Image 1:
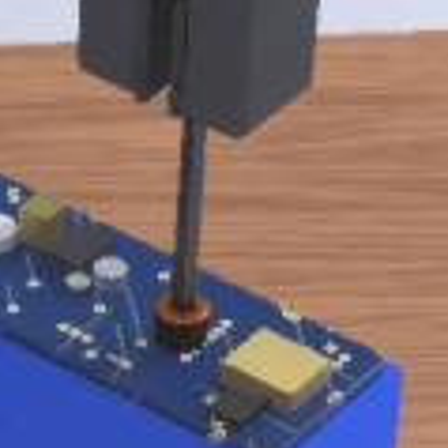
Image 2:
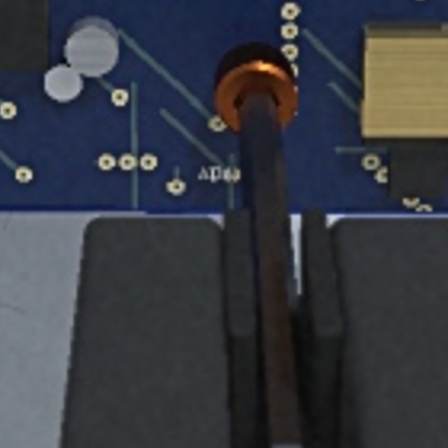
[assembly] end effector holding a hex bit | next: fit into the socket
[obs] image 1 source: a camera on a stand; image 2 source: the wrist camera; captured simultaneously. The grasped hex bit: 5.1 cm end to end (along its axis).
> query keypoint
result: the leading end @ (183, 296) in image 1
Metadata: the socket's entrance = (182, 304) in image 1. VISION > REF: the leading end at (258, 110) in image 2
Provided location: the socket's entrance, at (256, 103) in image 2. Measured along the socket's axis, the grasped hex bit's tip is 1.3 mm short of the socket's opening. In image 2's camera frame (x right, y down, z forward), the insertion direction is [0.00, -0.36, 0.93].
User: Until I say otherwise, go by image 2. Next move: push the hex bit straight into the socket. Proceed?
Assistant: Yes. It's lined up and straight, so push it straight in.
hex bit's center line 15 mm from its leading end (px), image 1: (190, 196)
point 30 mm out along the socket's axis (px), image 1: (196, 101)
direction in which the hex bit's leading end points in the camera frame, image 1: [-0.02, 0.82, 0.58]
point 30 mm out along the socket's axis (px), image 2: (269, 280)
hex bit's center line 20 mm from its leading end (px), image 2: (266, 222)
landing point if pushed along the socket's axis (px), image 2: (257, 104)
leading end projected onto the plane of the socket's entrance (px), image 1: (182, 305)
